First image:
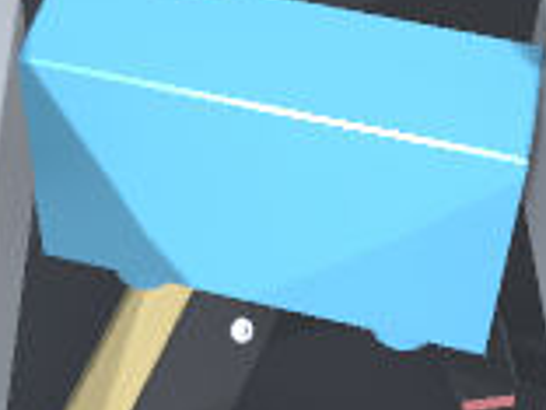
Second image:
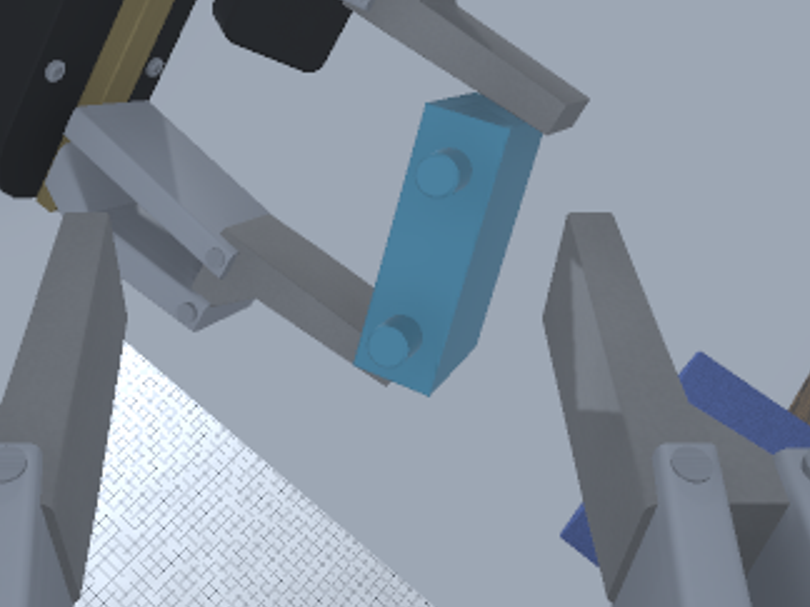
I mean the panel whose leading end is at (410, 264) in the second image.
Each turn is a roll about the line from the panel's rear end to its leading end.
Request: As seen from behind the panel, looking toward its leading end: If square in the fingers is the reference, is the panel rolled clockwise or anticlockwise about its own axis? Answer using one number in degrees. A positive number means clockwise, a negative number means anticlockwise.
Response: 15
